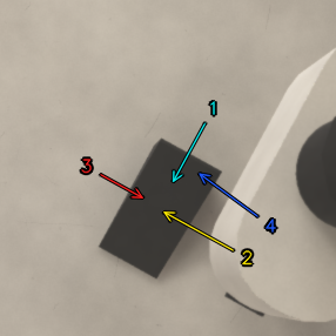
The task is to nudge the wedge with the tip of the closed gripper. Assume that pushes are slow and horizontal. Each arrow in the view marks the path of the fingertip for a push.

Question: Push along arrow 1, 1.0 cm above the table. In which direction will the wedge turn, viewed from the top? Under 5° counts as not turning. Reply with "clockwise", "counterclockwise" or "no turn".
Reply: no turn
